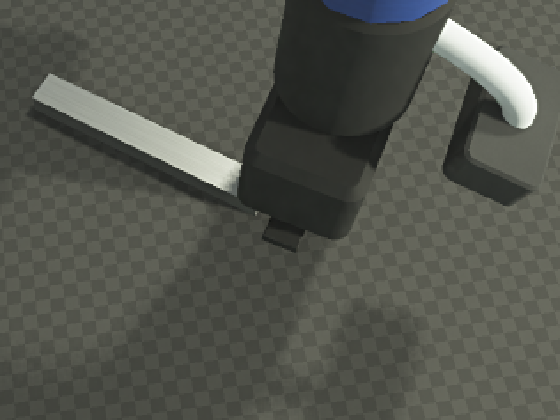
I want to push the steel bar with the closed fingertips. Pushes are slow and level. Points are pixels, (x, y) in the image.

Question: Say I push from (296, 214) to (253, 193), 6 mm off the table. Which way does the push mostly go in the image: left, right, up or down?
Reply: left

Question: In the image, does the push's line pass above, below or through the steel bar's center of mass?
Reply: Through it

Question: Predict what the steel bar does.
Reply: It slides along with almost no turn.
